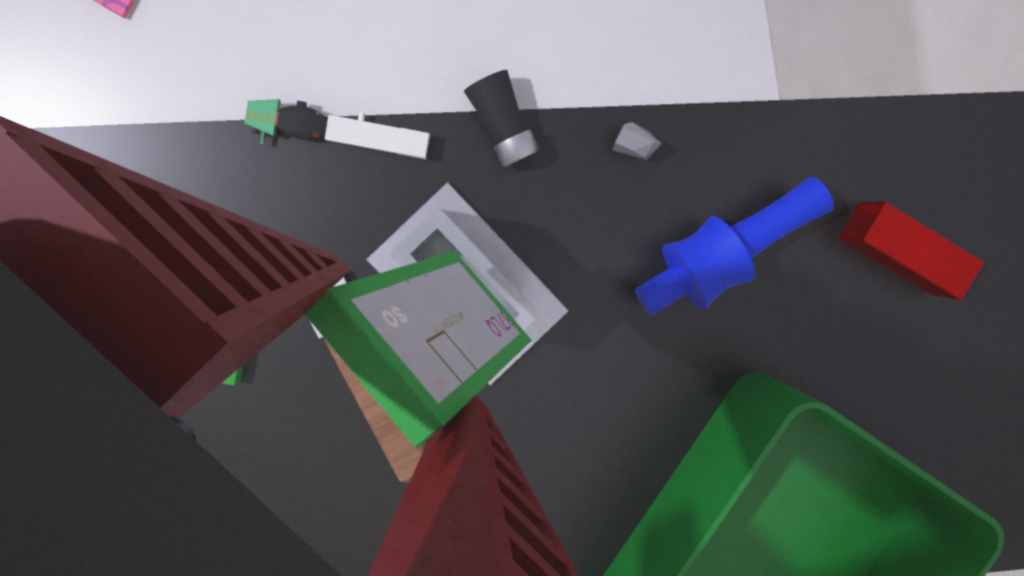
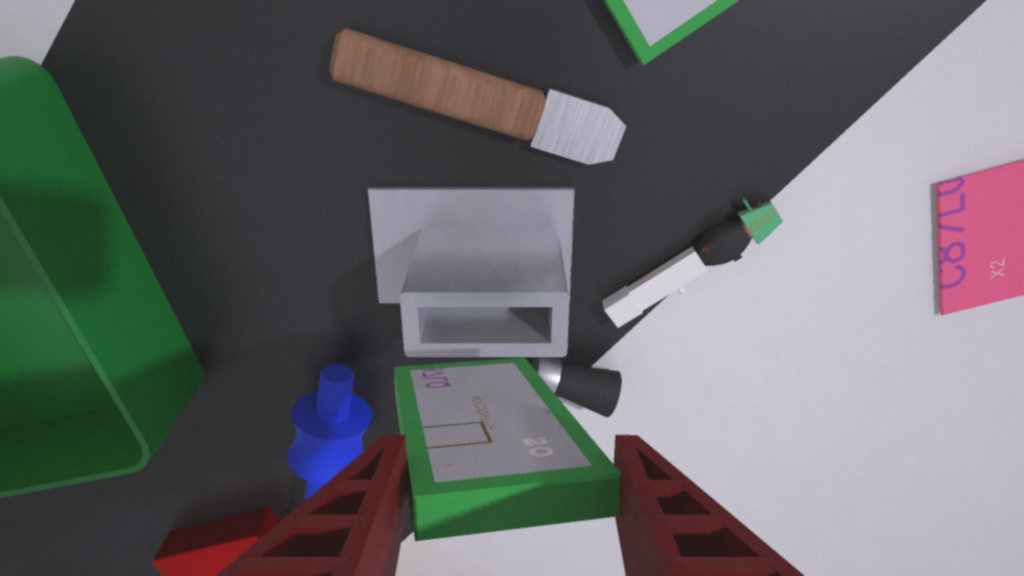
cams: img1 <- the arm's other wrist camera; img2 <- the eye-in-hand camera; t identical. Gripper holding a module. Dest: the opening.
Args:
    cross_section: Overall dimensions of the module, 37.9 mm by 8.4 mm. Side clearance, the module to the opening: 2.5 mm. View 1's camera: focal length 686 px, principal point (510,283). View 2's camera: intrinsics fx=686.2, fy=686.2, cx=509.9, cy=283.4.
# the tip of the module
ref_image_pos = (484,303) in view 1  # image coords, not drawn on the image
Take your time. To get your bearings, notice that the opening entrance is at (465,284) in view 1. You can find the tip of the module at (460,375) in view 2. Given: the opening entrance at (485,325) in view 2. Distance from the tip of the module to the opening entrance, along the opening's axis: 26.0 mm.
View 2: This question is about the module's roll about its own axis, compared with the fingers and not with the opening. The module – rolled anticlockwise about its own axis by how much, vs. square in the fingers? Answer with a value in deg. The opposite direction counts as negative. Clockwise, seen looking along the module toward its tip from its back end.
1

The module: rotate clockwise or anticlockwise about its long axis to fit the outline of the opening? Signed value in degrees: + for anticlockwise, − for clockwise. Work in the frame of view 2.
1

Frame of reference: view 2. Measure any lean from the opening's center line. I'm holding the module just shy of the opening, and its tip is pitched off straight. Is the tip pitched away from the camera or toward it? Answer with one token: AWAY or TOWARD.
AWAY

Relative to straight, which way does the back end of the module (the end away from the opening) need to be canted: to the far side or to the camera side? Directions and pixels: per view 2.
Far side

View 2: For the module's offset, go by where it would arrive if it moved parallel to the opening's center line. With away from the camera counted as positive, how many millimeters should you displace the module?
-2 mm

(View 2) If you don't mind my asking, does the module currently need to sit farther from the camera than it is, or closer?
closer

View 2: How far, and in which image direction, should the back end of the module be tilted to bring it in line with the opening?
10° to the left

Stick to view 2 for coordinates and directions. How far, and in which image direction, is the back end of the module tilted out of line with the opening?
10° to the right
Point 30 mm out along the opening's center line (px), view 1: (467,294)
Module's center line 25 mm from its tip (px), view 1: (458,318)
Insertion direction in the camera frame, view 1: [-0.09, -0.10, 0.99]
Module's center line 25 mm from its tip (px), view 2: (473,404)
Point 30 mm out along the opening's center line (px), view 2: (481,378)
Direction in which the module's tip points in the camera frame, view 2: [-0.21, -0.16, 0.96]
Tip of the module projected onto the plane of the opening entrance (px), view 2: (465,330)
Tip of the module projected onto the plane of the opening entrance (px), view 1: (481,293)
